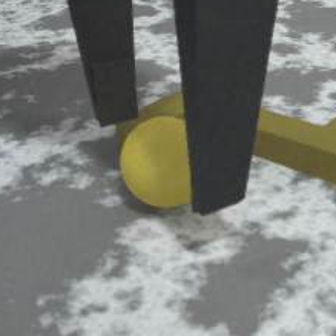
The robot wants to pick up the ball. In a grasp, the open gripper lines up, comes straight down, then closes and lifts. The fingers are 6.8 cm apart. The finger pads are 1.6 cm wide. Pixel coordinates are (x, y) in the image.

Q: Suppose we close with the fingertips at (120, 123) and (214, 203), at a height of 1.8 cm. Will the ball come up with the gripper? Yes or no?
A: Yes
